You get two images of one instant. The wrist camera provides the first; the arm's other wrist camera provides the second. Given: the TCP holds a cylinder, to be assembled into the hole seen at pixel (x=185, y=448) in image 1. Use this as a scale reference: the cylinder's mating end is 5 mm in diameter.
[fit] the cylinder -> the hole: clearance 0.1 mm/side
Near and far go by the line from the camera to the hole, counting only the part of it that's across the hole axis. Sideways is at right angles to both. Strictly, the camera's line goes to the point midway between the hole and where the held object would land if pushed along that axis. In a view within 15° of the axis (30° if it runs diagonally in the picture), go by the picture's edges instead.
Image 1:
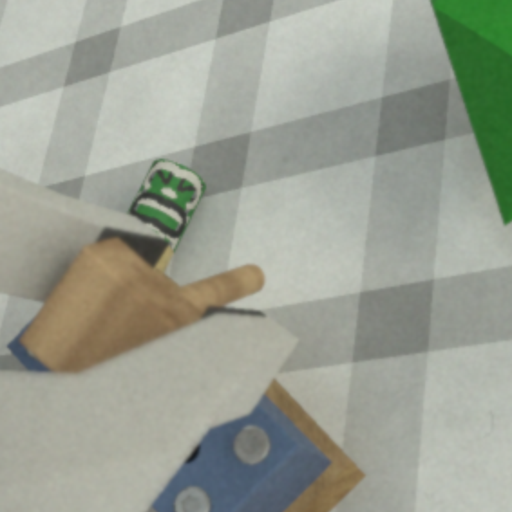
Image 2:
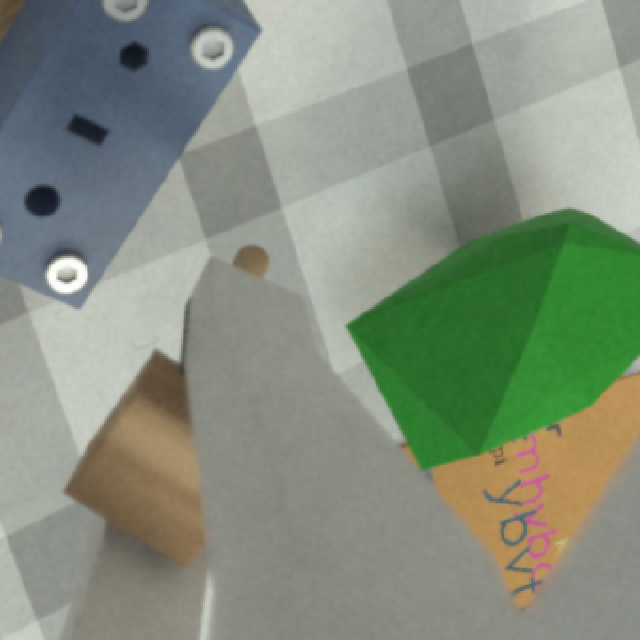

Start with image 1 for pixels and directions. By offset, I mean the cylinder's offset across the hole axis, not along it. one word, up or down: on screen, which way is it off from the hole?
up
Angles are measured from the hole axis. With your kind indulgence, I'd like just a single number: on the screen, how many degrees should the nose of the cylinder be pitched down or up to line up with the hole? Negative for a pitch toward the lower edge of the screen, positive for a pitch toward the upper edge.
-21°
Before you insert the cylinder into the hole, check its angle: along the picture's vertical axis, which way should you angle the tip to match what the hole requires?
Down
